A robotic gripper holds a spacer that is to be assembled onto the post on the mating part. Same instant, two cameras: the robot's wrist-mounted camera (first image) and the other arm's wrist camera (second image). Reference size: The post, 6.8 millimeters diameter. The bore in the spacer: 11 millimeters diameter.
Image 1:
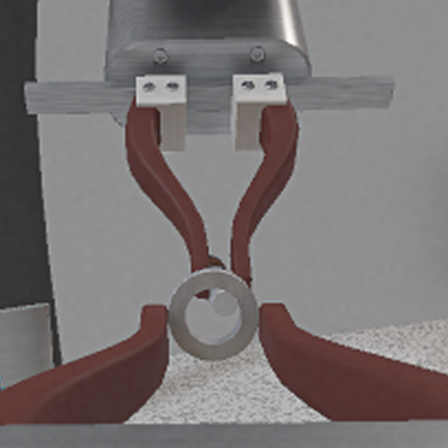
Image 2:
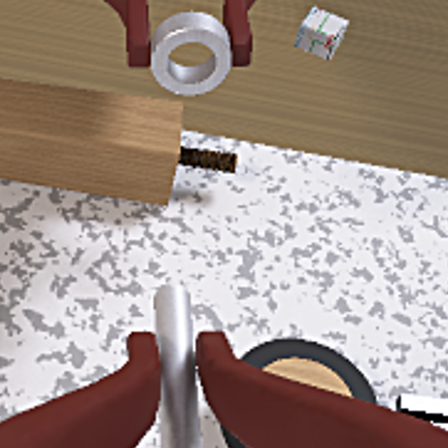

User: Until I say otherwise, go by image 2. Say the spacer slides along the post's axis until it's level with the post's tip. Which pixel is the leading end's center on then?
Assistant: [211, 273]

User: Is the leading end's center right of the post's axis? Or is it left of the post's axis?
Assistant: Right

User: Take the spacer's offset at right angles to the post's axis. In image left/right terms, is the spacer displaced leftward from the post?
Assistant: No

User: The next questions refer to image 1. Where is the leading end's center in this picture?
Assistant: [211, 312]

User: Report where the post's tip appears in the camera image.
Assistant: [225, 304]

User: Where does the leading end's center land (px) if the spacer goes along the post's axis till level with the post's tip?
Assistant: [199, 280]

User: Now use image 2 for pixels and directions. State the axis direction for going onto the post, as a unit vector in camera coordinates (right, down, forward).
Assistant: [0.03, 0.79, -0.62]

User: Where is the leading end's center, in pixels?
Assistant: [191, 63]

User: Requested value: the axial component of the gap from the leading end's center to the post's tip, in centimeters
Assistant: 6.10

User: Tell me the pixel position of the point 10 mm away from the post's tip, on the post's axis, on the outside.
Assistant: [169, 257]

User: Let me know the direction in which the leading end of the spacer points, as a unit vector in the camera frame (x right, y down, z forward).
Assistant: [0.03, 0.79, -0.62]

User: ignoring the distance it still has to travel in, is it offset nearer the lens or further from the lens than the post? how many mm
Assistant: nearer the lens, 5.9 mm

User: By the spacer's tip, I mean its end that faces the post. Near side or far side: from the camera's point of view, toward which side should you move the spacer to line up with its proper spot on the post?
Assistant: Far side

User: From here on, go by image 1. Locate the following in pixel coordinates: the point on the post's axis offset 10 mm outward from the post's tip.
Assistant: [227, 309]

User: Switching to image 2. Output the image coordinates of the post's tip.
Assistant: [172, 298]

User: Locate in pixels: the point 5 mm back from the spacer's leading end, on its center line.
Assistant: [190, 49]
